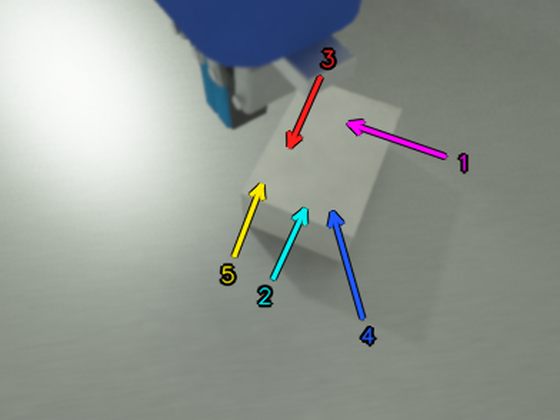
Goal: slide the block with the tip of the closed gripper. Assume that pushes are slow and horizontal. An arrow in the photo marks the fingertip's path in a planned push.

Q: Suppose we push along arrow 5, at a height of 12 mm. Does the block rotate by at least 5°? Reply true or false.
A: true

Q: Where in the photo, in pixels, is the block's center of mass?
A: (322, 166)

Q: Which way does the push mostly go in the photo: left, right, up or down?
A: up
